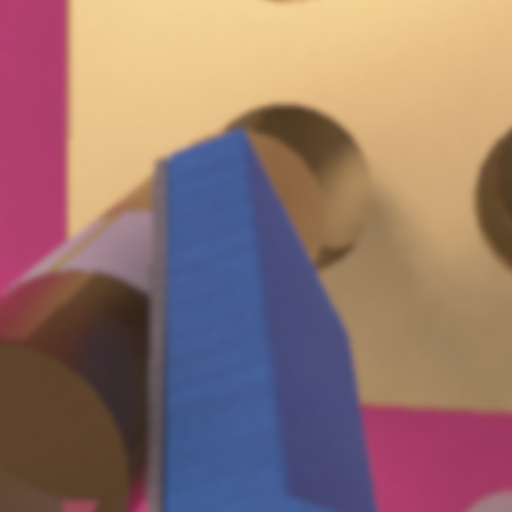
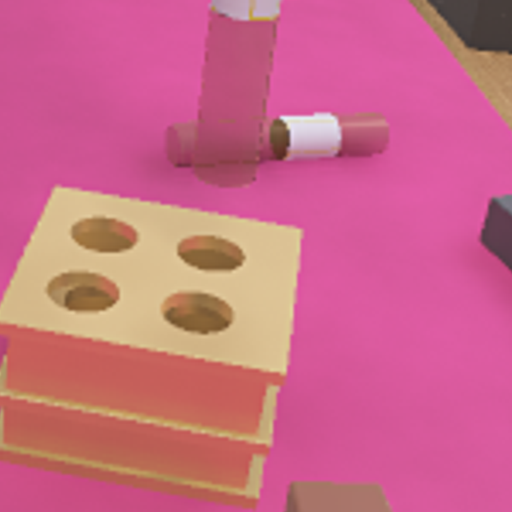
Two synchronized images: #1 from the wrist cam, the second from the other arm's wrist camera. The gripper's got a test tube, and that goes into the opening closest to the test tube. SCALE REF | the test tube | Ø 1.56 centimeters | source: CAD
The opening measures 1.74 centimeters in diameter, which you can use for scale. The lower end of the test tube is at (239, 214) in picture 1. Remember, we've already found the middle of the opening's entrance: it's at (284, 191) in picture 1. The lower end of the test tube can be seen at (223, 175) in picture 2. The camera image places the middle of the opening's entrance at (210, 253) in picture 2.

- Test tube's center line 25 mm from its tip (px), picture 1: (187, 270)
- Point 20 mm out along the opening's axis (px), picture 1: (246, 214)
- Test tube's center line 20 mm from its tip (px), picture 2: (233, 98)
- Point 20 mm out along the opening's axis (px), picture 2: (221, 183)
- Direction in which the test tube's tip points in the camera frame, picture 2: [-0.08, 0.85, 0.52]
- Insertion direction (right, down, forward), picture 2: [-0.09, 0.81, 0.58]
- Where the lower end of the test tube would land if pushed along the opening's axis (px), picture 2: (211, 253)
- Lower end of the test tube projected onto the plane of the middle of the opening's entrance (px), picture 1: (283, 189)
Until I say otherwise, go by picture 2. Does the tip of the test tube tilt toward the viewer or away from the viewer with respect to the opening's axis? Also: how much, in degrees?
4 degrees toward
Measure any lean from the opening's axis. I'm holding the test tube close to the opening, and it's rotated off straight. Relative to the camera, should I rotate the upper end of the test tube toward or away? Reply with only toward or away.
toward
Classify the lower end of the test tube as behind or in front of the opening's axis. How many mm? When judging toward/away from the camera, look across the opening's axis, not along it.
0.2 mm in front
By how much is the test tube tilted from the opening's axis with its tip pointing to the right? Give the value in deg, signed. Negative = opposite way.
1
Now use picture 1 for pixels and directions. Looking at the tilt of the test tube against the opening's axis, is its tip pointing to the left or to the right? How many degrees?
1 degree left
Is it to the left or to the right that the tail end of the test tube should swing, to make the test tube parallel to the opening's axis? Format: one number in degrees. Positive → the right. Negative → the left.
-1
